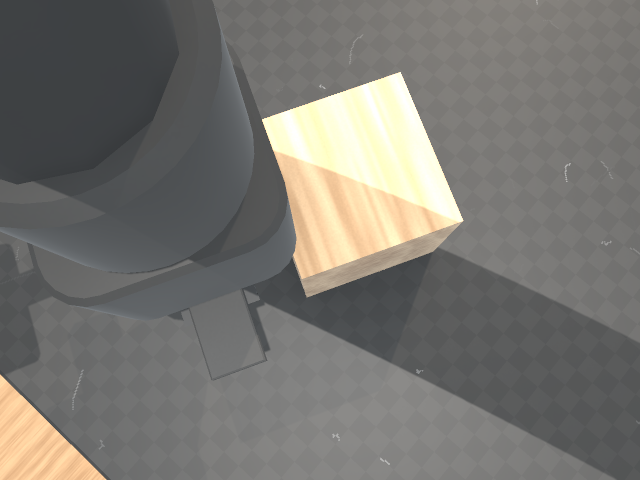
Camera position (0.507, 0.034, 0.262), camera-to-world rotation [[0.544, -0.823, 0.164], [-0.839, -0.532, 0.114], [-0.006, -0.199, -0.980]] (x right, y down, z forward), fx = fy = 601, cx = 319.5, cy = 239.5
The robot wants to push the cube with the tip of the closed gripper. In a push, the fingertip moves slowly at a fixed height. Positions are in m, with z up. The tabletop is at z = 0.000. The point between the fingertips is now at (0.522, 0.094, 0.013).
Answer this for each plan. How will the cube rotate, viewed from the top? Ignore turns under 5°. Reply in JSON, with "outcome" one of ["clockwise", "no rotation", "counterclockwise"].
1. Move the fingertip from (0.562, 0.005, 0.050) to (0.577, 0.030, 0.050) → {"outcome": "counterclockwise"}
